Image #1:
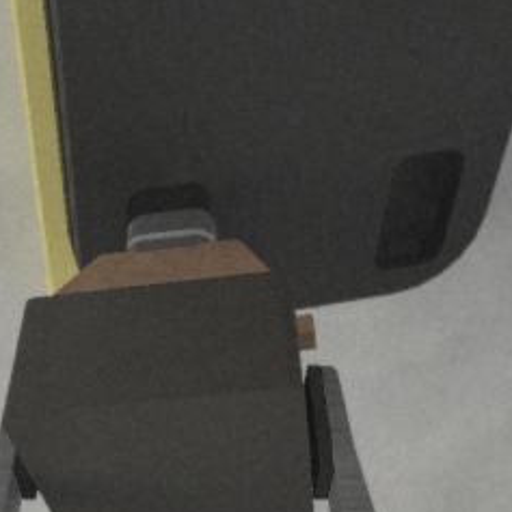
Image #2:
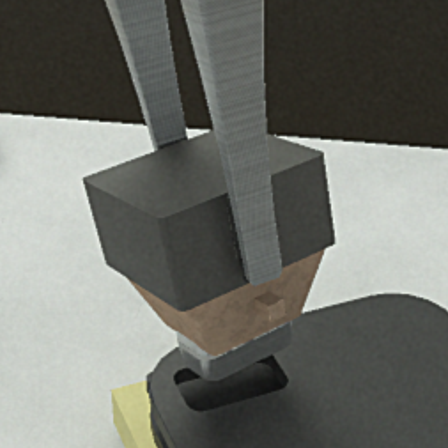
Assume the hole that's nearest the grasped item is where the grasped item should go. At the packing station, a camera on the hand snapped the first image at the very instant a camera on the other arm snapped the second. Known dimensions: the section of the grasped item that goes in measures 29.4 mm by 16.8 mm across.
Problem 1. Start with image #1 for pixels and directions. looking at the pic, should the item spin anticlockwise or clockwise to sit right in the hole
clockwise
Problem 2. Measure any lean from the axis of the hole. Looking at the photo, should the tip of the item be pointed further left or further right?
It should be pointed further left.
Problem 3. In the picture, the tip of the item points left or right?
right
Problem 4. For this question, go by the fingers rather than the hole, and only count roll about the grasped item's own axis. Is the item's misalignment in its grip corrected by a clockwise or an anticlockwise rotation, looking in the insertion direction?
Clockwise
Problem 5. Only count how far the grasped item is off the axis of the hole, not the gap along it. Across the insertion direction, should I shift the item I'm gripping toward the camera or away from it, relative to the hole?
I should shift it away from the camera.
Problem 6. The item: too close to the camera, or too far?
Too close
